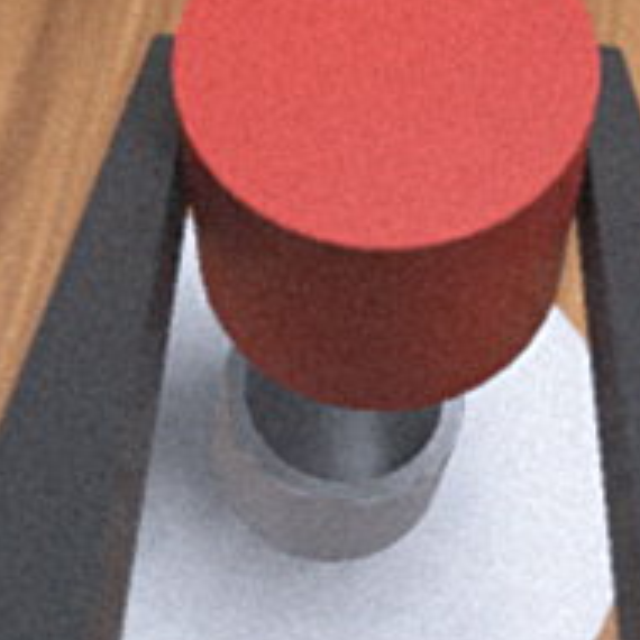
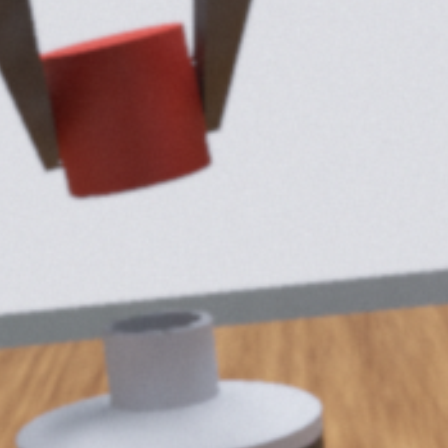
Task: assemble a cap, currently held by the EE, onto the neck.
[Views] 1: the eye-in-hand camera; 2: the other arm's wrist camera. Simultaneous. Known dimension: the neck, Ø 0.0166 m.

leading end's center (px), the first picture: (381, 245)
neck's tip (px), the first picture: (344, 388)
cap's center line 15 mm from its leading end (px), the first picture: (384, 114)
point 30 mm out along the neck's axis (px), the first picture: (401, 172)
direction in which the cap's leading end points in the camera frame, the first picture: [-0.01, 0.48, 0.88]
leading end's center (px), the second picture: (140, 180)
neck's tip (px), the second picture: (156, 322)
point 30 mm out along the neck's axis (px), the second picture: (134, 117)
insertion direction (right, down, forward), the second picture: [0.12, 0.94, 0.32]
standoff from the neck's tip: 21 mm
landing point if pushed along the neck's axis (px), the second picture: (156, 322)
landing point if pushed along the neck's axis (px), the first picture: (344, 387)
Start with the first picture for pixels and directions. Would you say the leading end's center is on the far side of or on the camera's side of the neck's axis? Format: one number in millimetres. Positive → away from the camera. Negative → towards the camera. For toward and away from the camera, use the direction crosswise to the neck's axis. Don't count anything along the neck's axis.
0
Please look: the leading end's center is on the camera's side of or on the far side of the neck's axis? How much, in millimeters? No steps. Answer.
0 mm
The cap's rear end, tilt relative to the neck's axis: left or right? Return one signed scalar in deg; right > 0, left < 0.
-6
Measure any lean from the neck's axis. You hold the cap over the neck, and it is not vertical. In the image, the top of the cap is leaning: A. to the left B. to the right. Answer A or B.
A
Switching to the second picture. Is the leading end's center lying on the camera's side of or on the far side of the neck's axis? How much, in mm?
0 mm
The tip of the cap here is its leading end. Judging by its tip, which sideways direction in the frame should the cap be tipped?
Left
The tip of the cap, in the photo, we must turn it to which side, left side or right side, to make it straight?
left
